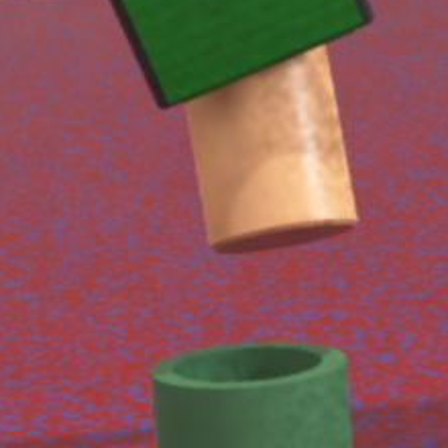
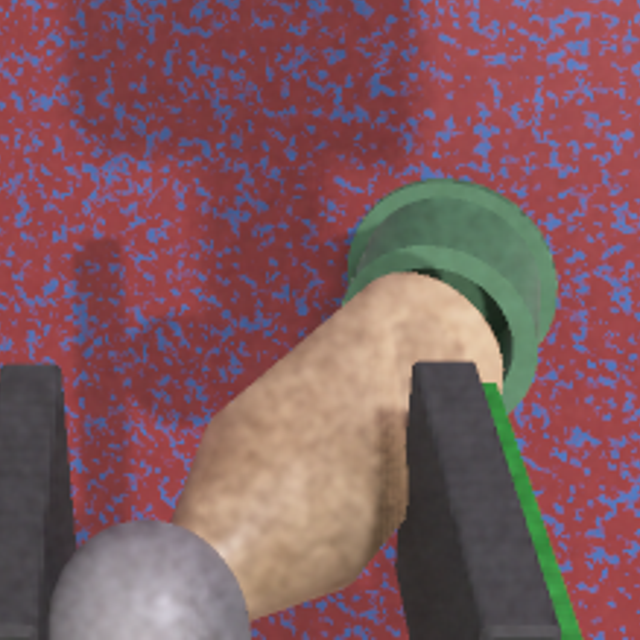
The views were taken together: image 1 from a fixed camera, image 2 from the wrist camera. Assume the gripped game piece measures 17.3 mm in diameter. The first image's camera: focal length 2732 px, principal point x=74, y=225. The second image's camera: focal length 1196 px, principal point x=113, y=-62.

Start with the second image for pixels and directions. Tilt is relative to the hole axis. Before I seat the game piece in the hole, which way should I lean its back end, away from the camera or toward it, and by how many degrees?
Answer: Toward the camera, by 8 degrees.
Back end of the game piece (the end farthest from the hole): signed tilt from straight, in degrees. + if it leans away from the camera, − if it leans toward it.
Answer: 8°
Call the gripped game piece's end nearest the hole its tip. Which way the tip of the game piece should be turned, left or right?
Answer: It should be turned to the left.
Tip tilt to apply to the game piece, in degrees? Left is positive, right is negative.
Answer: +17°
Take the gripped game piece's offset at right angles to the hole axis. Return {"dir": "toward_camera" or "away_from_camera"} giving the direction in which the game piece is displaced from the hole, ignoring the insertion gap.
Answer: {"dir": "toward_camera"}
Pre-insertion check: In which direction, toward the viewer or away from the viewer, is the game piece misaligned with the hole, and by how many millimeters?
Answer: Toward the viewer, 5.3 mm
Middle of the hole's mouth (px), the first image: x=247, y=364
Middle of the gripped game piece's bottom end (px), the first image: x=284, y=238
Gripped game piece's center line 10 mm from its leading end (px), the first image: x=269, y=154
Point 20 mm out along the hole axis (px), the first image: x=234, y=195
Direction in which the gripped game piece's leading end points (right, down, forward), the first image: [0.16, 0.98, -0.14]
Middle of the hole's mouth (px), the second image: x=435, y=339
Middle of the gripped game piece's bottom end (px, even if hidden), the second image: x=425, y=349
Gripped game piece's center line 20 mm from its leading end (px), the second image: x=336, y=440
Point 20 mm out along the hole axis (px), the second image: x=416, y=421
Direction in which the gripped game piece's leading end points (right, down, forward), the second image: [0.62, -0.17, 0.77]
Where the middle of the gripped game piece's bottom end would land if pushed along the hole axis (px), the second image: x=438, y=296
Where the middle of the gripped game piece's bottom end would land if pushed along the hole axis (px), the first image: x=293, y=360
